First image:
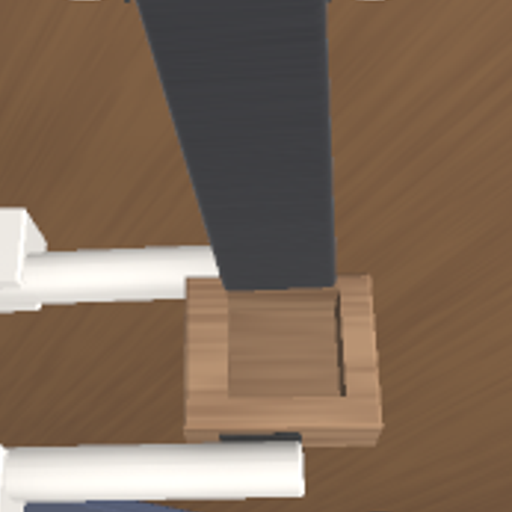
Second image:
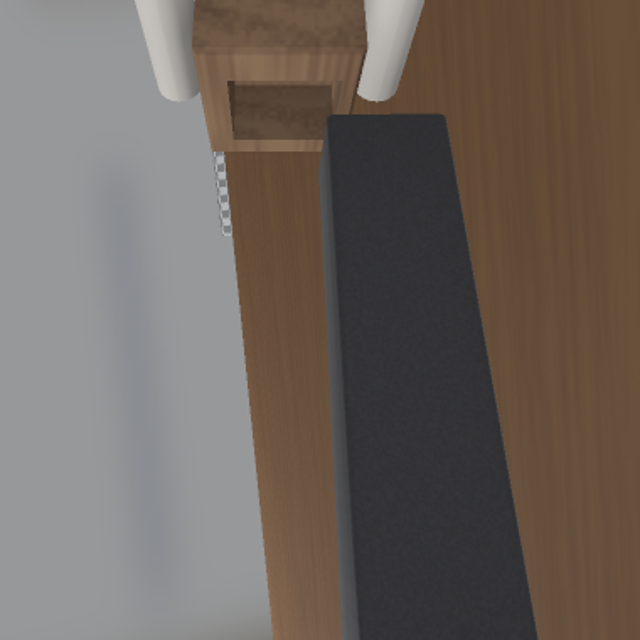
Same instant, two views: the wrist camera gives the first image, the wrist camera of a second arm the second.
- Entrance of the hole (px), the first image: (284,340)
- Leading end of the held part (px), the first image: (277,237)
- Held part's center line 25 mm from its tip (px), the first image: (271,196)
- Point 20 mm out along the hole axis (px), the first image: (286,315)
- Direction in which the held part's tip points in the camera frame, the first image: [0.12, 0.48, 0.87]
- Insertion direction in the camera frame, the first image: [0.05, 0.48, 0.87]
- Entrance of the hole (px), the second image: (285,112)
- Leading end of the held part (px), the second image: (377,147)
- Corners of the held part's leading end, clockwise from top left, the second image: (327,114), (448,113), (420,175), (318,175)
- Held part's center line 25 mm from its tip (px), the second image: (386,231)
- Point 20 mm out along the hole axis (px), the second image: (286,176)
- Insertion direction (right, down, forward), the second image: [0.00, -0.92, 0.40]
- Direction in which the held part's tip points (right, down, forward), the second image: [0.00, -0.89, 0.46]
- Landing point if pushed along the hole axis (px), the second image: (374,110)
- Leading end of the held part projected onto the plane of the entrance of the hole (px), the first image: (277,253)
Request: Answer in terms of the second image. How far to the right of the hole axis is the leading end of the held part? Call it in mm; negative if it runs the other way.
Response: +25
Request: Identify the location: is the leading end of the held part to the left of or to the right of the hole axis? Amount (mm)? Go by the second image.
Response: Right, 25 mm
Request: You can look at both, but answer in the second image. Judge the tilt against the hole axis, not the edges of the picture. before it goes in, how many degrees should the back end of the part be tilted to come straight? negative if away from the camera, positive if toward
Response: -4.3°
